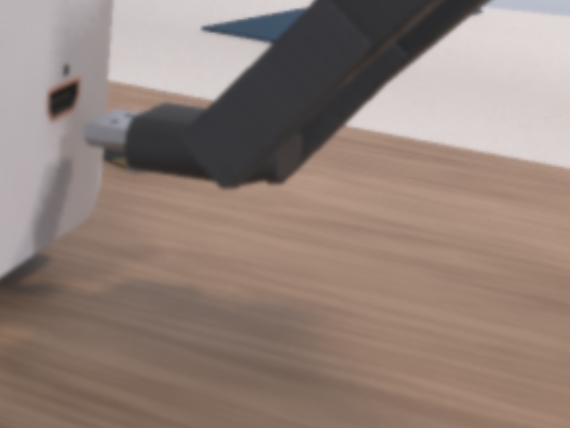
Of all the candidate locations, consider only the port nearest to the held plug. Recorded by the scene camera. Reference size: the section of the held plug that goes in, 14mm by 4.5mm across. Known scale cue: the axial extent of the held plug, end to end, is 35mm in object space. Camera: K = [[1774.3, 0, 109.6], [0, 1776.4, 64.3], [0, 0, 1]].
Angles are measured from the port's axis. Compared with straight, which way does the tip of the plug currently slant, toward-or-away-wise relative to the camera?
Away from the camera
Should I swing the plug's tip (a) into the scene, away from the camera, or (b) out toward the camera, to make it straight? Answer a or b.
b
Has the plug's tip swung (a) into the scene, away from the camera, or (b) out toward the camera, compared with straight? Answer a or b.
a
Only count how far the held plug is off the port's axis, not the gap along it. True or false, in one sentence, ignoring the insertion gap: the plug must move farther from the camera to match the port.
False, it must not move farther from the camera.
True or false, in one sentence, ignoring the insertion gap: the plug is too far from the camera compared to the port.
True, it is too far from the camera.
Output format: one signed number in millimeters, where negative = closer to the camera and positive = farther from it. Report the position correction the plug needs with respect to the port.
-6.2
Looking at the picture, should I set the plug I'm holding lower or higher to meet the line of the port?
higher
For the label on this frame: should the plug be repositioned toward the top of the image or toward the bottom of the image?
Top
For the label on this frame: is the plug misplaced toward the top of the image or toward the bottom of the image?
Bottom
